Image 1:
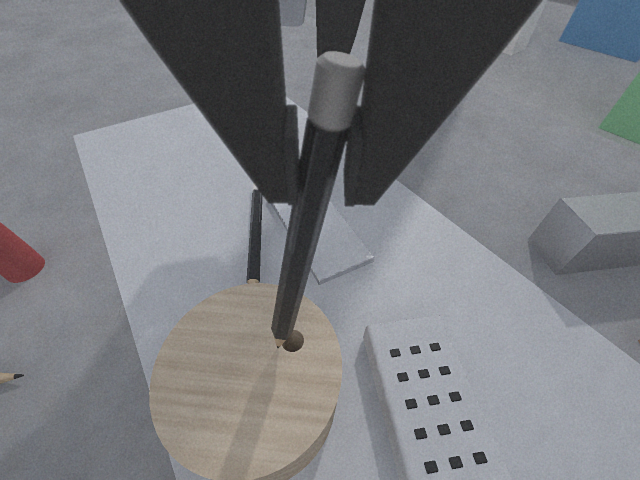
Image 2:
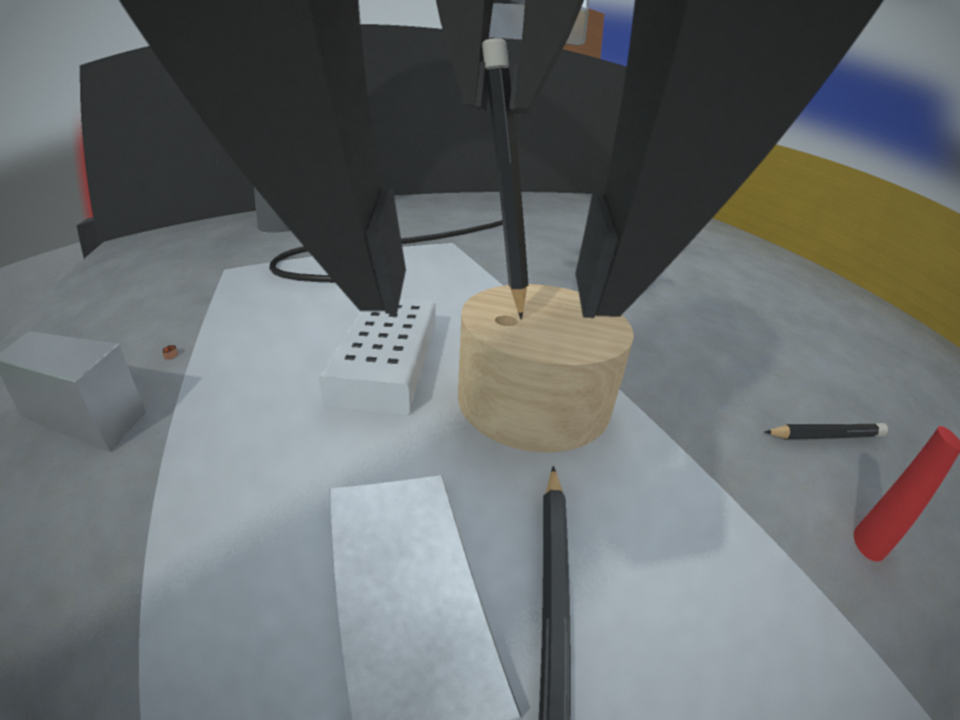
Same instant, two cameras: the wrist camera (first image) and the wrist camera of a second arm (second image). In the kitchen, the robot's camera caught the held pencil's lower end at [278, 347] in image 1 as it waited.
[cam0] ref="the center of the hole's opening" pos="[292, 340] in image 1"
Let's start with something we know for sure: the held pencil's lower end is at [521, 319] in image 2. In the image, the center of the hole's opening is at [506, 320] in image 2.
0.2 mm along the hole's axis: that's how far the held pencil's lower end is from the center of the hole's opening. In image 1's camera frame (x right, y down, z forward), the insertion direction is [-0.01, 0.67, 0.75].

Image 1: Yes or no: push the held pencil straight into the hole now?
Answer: No. Swing the held pencil's upper end 10.1 degrees left, pivoting on its leading end. Shift the held pencil 0.0066 m right and 0.0018 m away from the camera. Then slide it straight in.
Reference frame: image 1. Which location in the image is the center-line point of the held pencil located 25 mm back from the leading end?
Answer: [284, 319]
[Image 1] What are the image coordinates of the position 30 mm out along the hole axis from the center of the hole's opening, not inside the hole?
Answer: [288, 307]
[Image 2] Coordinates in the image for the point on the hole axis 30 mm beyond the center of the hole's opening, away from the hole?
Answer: [513, 254]
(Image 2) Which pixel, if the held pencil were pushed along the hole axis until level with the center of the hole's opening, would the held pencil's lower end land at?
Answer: [521, 319]
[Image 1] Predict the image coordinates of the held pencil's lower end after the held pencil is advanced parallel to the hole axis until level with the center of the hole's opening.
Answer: [278, 347]
